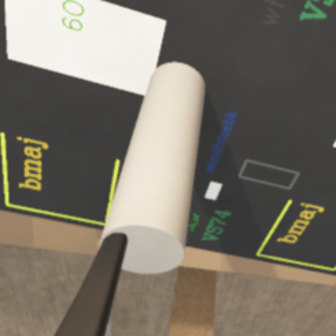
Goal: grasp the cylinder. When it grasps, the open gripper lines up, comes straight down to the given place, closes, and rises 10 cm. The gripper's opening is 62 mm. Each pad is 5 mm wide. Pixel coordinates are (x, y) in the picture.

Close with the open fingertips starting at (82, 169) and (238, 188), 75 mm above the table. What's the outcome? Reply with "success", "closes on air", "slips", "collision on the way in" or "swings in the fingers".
success
